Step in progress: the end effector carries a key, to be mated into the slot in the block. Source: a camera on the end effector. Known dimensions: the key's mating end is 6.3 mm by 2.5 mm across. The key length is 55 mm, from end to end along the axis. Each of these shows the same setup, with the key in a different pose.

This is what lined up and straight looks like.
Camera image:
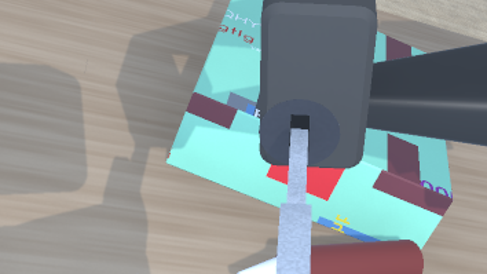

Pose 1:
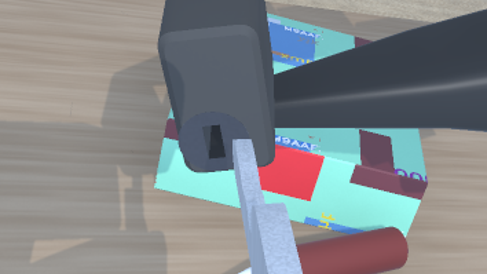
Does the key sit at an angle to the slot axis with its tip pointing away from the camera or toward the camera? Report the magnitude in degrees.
Away, 2 degrees

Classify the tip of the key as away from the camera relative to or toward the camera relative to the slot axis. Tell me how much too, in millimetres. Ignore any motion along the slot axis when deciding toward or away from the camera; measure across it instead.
Toward, 9.8 mm

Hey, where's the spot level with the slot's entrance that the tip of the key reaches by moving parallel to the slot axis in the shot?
[242, 94]

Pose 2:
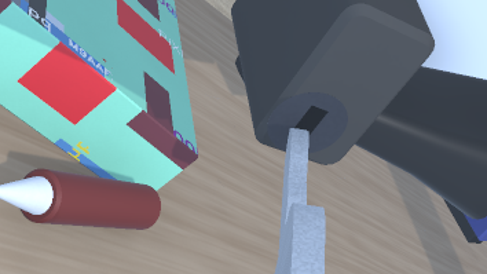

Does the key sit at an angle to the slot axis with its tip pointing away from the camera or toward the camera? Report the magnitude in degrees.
Away, 10 degrees

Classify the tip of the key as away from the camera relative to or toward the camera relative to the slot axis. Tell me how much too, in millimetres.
Away, 1.0 mm

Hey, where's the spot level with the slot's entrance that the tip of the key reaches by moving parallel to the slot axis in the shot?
[296, 131]

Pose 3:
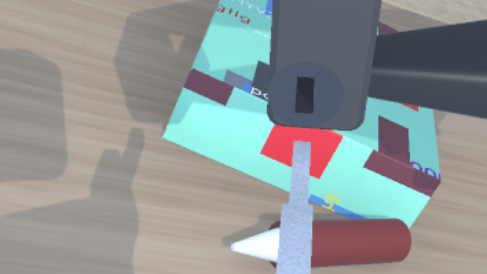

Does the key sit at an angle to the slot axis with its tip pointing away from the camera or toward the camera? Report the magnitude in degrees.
Away, 4 degrees

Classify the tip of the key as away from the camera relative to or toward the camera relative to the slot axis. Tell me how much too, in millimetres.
Away, 2.2 mm

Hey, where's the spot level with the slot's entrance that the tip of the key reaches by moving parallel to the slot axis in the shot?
[304, 107]

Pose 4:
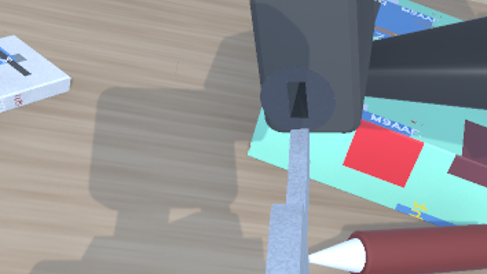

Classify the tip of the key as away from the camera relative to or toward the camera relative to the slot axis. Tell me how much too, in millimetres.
Toward, 1.4 mm

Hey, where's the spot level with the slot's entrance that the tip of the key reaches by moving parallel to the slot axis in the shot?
[309, 95]

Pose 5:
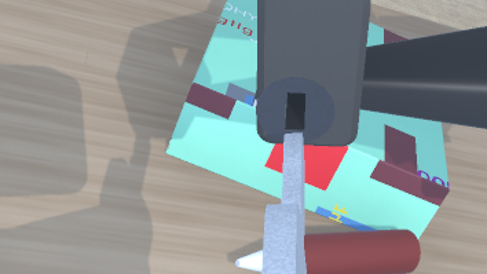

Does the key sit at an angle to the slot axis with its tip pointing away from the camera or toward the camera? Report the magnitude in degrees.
Away, 1 degree

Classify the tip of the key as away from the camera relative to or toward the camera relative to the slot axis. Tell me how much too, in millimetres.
Away, 1.4 mm

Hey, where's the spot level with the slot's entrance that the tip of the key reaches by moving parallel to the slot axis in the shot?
[295, 119]

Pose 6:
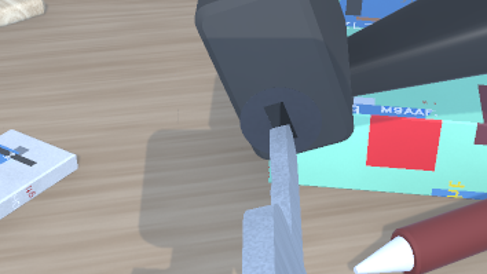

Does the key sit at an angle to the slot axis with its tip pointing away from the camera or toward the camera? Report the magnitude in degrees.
0 degrees

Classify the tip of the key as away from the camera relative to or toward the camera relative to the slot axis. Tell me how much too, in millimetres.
Away, 1.4 mm

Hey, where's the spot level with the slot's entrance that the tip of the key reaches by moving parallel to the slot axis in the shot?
[282, 130]

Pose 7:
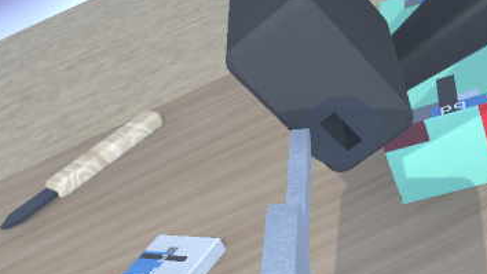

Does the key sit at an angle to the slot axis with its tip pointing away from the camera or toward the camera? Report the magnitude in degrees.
Toward, 3 degrees

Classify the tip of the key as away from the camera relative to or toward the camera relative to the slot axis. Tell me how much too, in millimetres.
Toward, 1.1 mm

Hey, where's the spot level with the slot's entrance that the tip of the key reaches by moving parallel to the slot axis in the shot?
[301, 130]
